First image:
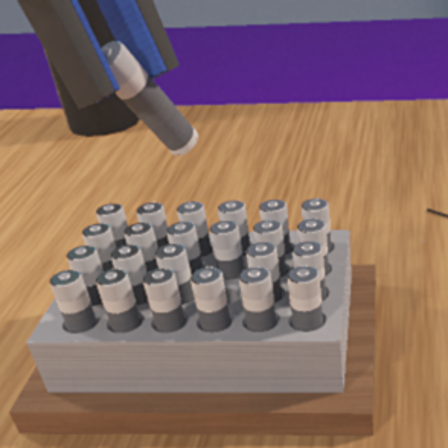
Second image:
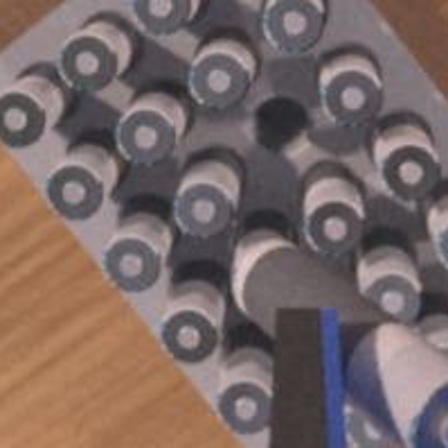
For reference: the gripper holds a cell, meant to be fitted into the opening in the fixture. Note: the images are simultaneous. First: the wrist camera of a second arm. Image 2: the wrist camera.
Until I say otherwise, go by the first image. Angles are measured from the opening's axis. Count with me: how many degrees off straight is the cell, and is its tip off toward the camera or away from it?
18 degrees, away from the camera.
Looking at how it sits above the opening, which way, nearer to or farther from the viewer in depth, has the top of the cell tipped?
Toward the viewer
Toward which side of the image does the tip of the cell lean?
Right
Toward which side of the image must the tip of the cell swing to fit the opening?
Left
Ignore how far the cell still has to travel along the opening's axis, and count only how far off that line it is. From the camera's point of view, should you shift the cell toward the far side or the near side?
The near side
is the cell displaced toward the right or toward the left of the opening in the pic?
toward the left
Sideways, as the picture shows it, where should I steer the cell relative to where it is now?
Further right
